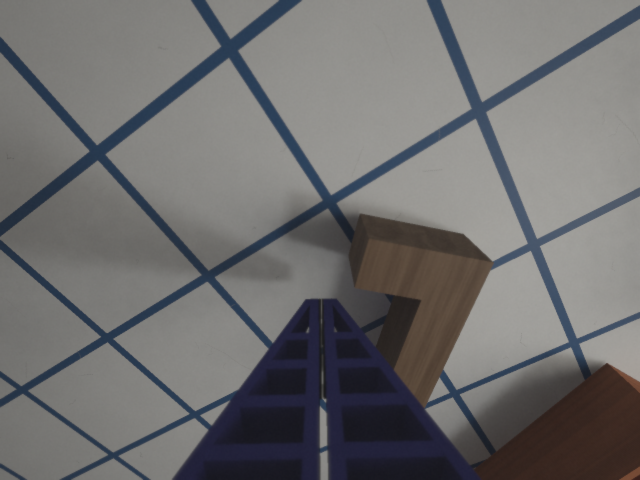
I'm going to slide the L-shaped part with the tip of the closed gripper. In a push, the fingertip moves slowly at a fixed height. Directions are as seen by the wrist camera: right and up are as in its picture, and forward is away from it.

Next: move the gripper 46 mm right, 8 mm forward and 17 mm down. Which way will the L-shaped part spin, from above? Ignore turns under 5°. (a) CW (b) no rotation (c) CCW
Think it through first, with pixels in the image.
The push goes from [321, 306] to [444, 347].
In the image, it goes mostly right.
The center of mass is at [411, 313]. Projected to the push's height, it's at [414, 320].
The push's line passes below the center of mass.
Pushing right, below the center of mass, turns it counterclockwise.
Answer: c
